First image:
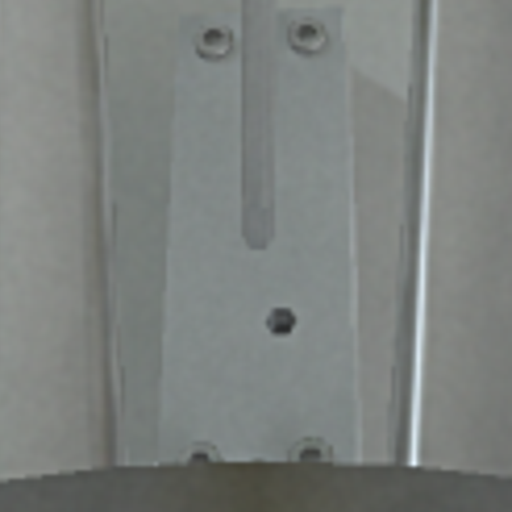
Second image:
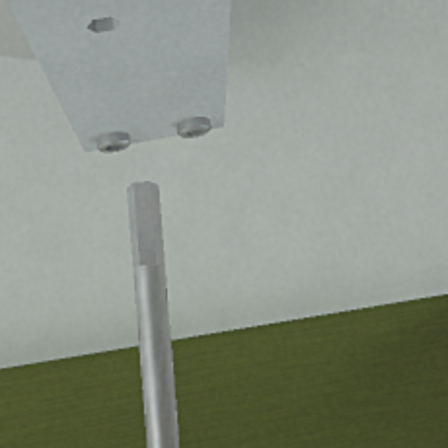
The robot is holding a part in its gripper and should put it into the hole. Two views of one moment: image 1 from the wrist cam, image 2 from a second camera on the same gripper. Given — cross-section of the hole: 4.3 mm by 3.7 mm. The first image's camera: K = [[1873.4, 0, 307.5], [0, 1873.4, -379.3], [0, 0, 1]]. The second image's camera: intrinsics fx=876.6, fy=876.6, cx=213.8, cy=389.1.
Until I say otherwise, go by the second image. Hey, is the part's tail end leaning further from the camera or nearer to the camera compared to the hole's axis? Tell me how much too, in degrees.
1° further
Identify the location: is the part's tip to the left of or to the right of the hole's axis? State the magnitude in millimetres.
1.1 mm right
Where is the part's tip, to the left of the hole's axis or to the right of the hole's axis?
right
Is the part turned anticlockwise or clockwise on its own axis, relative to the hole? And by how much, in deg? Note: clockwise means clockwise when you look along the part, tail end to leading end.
Hard to tell from this view: probably between 21° clockwise and 7° anticlockwise. A closer look or another angle would help.
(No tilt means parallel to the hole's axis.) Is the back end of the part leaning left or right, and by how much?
Left, 6°
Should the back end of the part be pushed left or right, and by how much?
Right, 6°
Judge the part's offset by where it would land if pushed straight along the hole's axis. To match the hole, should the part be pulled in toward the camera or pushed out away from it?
Pulled in
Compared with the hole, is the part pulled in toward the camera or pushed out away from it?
Pushed out
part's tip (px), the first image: (258, 237)
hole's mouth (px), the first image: (281, 321)
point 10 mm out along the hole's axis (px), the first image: (273, 283)
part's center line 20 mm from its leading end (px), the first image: (258, 149)
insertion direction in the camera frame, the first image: [0.08, 0.73, 0.68]
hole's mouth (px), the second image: (103, 25)
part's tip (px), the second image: (142, 184)
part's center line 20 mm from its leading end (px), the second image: (155, 349)
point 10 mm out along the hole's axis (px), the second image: (118, 107)
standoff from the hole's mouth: 19.3 mm
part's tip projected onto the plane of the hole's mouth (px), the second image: (113, 27)
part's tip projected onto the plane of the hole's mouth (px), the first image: (273, 312)
